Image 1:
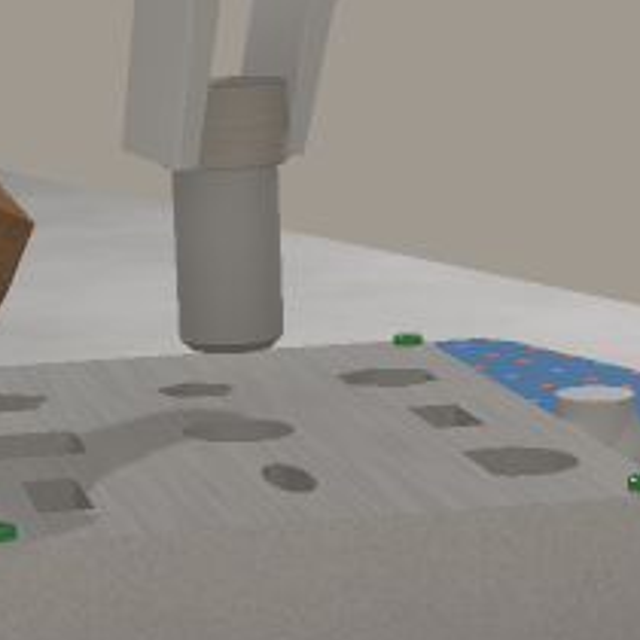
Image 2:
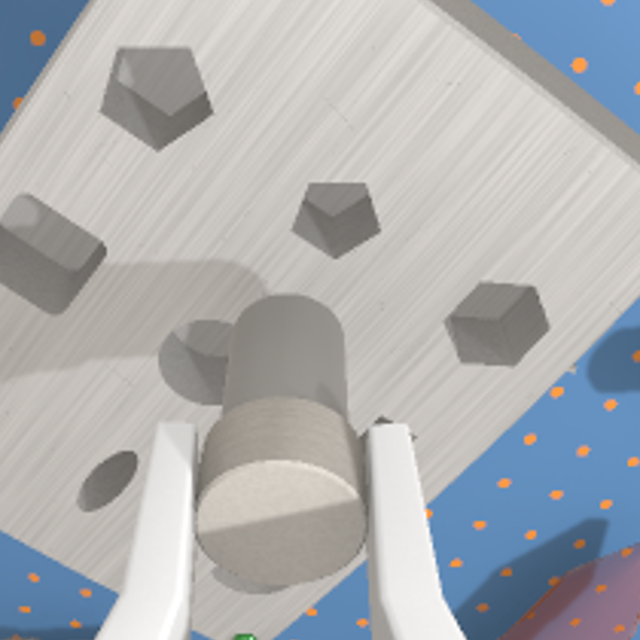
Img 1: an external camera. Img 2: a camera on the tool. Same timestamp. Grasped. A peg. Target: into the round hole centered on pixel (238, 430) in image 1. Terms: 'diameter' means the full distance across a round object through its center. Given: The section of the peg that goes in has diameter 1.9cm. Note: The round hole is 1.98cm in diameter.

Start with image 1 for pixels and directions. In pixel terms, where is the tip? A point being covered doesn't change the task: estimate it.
(232, 346)
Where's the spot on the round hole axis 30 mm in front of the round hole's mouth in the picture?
(234, 259)
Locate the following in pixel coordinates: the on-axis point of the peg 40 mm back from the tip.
(222, 124)
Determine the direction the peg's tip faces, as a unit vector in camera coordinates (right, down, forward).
[0.05, 0.97, 0.25]
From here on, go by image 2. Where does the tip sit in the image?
(288, 335)
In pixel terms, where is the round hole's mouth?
(211, 364)
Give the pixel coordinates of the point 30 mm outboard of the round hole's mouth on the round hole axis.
(197, 467)
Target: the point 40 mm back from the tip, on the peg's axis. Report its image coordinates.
(281, 491)
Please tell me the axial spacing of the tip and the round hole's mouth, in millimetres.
11.3 mm
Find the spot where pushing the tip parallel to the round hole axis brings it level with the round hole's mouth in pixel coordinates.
(288, 301)
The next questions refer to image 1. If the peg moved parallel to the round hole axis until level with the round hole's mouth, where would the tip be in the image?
(233, 407)
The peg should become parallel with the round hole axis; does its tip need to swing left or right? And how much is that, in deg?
left, 1°
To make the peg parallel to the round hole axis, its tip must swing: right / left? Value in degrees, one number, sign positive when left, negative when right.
1
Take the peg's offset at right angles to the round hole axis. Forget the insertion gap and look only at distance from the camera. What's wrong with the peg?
Too far from the camera.
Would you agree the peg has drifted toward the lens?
No
